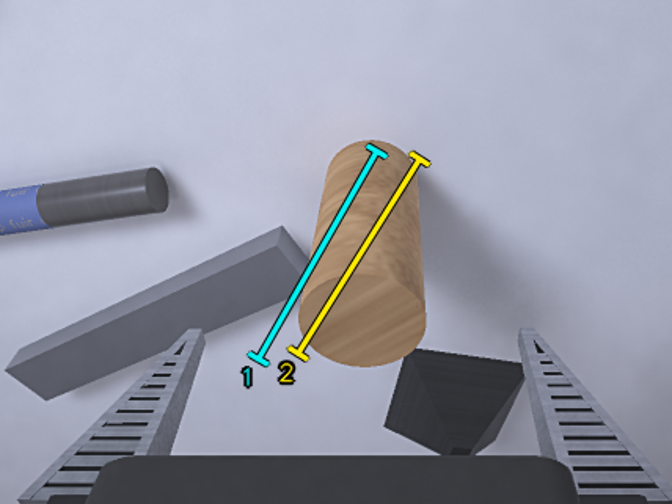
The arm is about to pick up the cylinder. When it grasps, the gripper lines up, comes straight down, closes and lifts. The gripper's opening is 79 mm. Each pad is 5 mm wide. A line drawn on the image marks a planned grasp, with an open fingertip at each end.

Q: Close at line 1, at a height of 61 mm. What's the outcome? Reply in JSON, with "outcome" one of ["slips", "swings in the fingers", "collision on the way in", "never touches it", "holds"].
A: {"outcome": "slips"}
